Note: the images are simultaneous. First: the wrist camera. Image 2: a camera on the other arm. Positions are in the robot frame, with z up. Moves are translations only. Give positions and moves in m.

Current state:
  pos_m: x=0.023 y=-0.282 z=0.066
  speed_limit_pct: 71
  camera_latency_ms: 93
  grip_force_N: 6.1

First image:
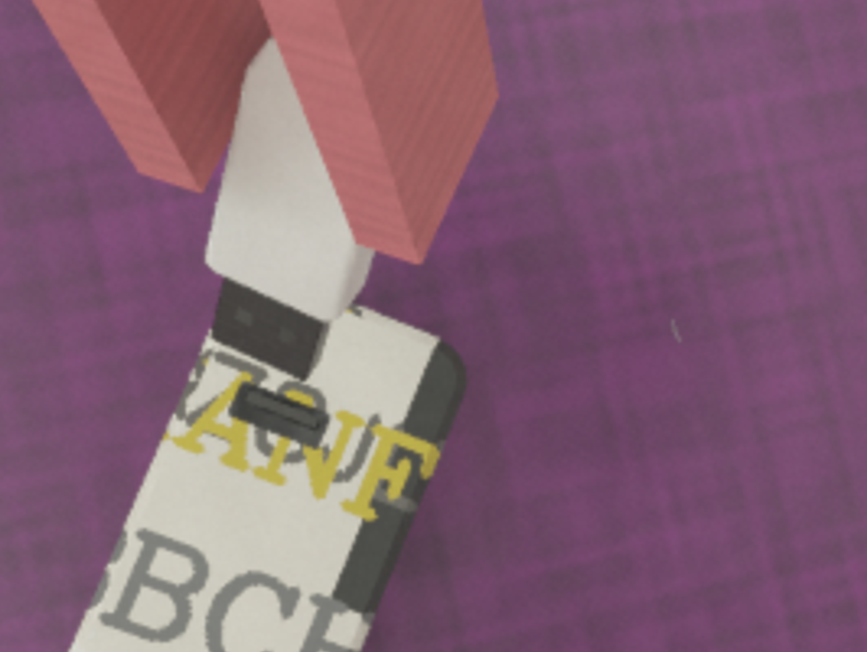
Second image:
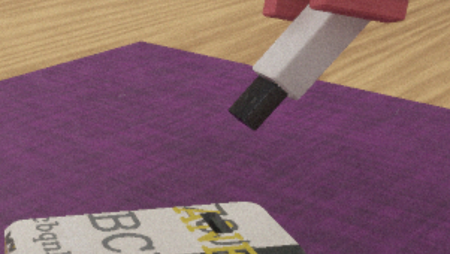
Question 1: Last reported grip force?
6.1 N
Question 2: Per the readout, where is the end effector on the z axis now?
0.066
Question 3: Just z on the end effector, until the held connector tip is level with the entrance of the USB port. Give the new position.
x=0.023 y=-0.282 z=0.038
